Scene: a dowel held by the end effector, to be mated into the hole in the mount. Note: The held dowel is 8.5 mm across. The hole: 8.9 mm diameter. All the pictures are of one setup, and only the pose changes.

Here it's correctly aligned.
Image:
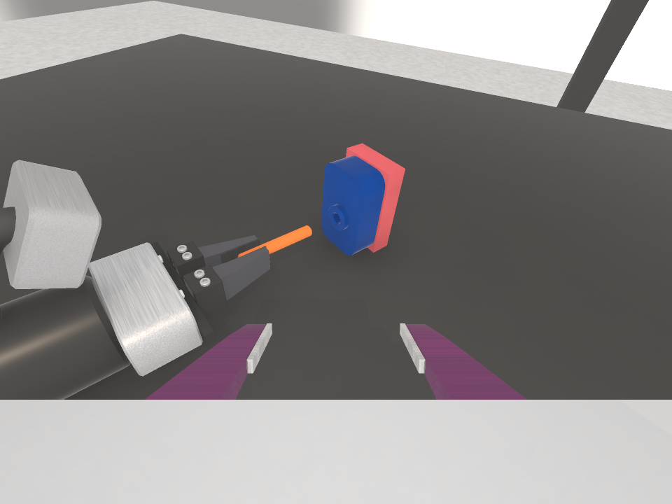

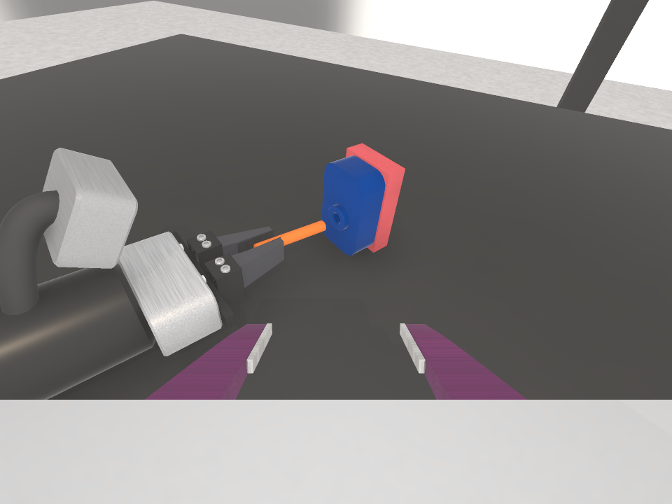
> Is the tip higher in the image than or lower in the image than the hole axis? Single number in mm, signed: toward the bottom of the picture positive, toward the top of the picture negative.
1.0
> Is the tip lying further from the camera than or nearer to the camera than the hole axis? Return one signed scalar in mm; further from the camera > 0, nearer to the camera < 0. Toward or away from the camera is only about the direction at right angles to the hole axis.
1.1
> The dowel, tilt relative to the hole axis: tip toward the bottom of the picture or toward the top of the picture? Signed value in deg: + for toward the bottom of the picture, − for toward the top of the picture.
3
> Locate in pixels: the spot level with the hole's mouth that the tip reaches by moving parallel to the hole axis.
[335, 219]
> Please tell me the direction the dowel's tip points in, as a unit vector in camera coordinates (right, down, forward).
[0.83, -0.34, 0.45]

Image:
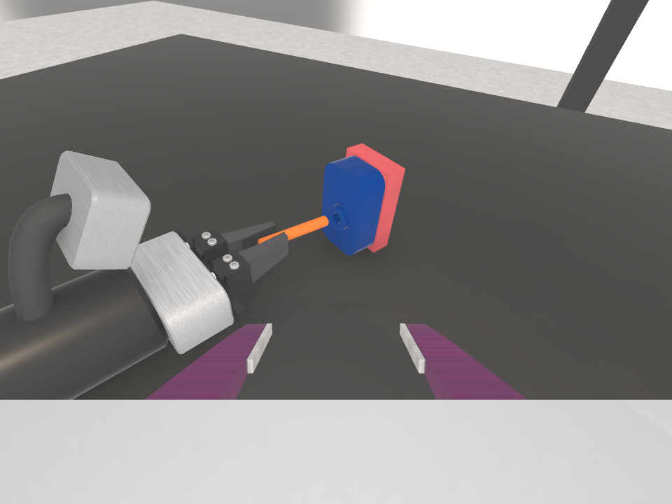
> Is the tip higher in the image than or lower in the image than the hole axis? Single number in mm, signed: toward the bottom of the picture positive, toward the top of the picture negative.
-1.7
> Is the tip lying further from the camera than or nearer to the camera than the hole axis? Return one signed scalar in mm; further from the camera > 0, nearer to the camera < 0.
2.6
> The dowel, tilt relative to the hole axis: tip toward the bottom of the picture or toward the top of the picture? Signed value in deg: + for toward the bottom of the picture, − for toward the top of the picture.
3
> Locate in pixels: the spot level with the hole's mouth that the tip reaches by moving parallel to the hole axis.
[333, 217]
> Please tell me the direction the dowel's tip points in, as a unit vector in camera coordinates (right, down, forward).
[0.82, -0.35, 0.46]

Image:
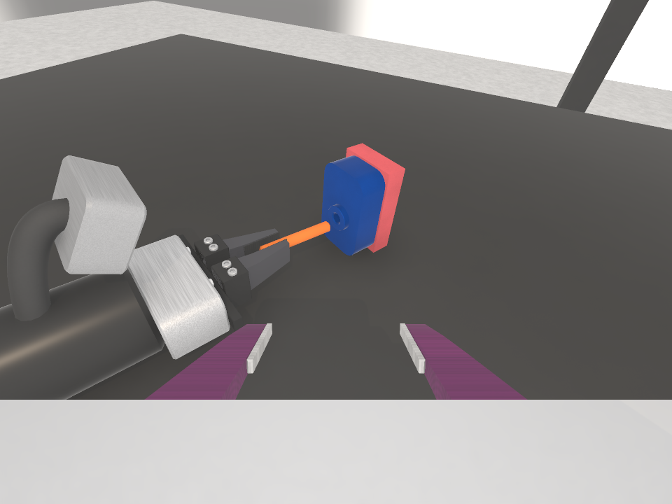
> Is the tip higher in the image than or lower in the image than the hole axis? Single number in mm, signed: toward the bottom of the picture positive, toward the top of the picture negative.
2.8
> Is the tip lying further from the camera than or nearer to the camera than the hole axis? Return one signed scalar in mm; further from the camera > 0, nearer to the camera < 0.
1.3
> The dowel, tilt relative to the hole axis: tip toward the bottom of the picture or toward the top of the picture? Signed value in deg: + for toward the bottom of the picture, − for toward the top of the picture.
2
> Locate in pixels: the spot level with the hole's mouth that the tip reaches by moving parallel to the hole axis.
[336, 222]
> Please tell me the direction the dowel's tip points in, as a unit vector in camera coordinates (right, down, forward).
[0.81, -0.36, 0.47]

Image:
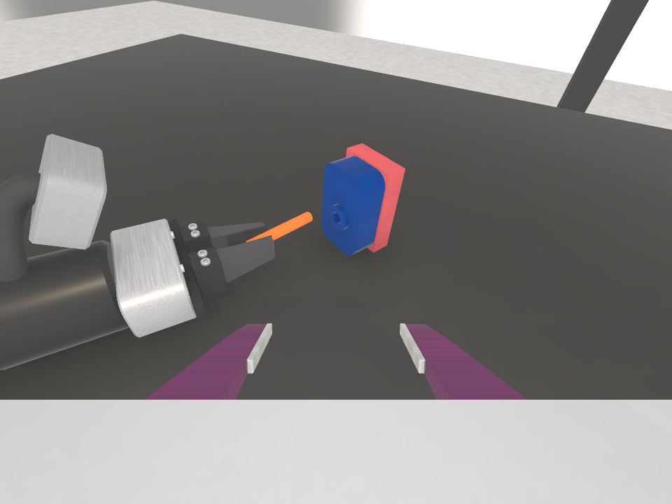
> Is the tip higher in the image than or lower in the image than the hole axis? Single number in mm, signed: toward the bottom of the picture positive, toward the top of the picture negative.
-9.9
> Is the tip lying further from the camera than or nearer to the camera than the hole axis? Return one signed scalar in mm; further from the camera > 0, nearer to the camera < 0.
10.0
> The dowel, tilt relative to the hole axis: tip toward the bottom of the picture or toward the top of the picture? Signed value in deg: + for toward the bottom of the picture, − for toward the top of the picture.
-3
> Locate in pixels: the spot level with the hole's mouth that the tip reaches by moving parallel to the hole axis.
[325, 209]
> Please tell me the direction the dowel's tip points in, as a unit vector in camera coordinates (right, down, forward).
[0.72, -0.44, 0.54]

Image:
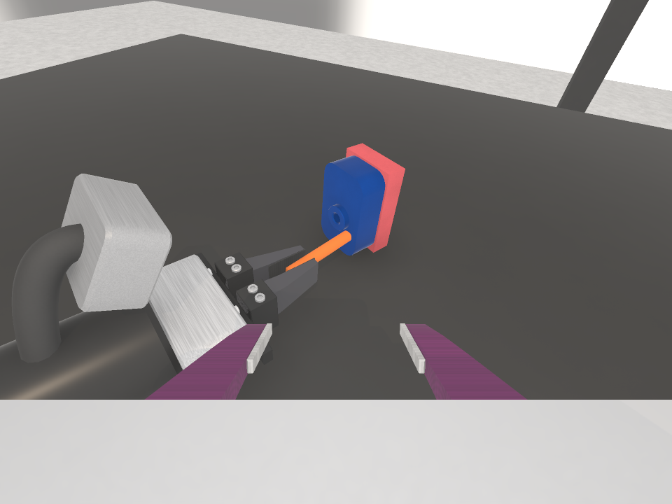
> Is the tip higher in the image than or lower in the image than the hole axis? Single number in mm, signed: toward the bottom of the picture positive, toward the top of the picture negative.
15.6
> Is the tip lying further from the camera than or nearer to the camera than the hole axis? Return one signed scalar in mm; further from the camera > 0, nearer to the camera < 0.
-17.7
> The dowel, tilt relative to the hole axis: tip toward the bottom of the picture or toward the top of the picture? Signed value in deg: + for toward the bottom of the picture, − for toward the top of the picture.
-6
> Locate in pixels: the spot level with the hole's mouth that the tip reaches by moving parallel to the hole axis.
[355, 231]
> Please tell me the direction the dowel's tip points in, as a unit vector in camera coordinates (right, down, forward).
[0.69, -0.46, 0.56]

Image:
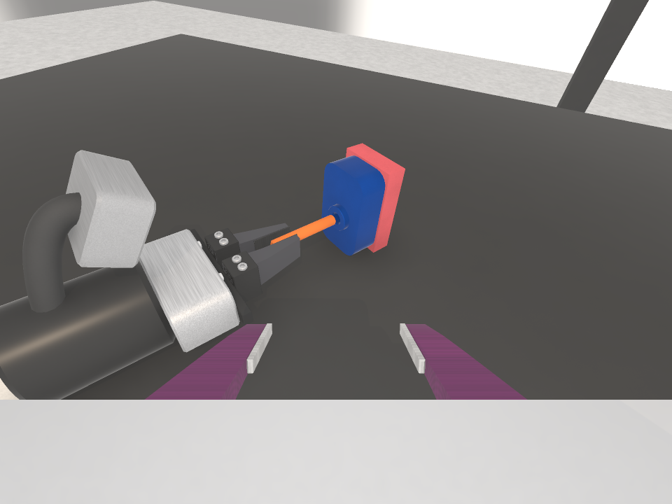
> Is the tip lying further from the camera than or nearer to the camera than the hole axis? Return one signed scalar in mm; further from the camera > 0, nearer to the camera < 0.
2.4
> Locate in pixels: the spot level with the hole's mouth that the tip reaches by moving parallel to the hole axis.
[334, 218]
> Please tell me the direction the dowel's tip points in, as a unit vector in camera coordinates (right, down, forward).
[0.72, -0.38, 0.58]

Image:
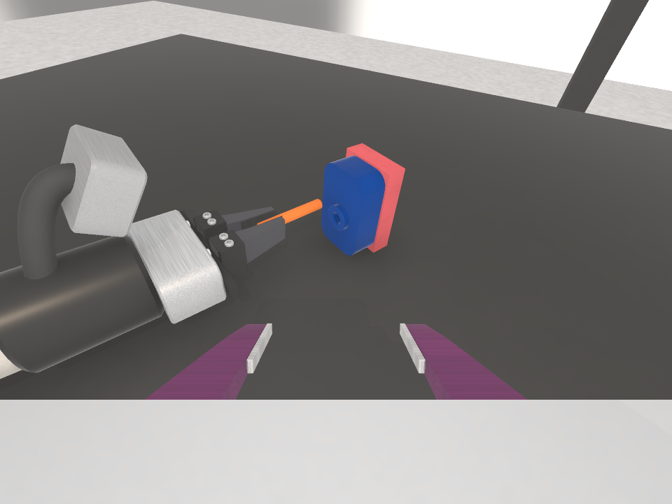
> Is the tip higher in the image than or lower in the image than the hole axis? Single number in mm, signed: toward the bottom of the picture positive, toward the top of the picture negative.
-16.3
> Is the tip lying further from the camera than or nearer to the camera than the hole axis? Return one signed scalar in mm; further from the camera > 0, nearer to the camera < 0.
13.4
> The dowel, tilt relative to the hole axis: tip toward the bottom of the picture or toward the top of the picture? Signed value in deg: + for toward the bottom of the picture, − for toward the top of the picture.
-1
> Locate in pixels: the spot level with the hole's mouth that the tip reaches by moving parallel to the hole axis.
[320, 203]
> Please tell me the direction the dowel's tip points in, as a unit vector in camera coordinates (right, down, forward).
[0.76, -0.40, 0.51]
